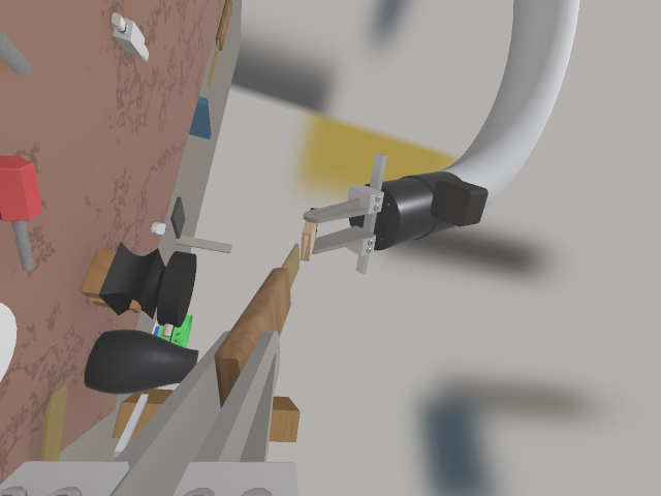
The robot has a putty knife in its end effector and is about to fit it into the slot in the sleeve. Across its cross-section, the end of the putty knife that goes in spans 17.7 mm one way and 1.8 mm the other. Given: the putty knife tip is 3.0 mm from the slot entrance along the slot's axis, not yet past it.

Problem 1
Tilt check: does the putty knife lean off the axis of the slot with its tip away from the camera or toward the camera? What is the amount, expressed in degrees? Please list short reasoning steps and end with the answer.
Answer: If it were straight, the putty knife would be seen about 28° from end-on
It's seen about 16° from end-on
Its tail end leans 28 - 16 = 12° toward the camera, so its tip points away from the camera
=> Away, 12 degrees
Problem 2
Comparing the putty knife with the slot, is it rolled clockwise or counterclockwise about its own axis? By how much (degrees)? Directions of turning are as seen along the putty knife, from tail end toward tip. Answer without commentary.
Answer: Counterclockwise, 8 degrees
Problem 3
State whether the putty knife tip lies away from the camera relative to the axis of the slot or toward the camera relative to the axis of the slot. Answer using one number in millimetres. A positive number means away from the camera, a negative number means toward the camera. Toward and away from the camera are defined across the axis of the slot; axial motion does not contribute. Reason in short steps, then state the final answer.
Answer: Tip at [298, 253], slot at [305, 247]
Gap along the axis ≈ 3.0 mm
Pushed straight in, it lands at [299, 251]
Its miss has a component of 5.8 px away from the camera
Scale that way ≈ 1.23 px/mm
Offset = 5.8 / 1.23 = 4.7 mm
=> 4.7
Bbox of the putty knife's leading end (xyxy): [297, 245, 299, 261]
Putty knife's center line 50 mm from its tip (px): [287, 275]
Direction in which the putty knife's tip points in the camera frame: [0.03, -0.24, 0.97]
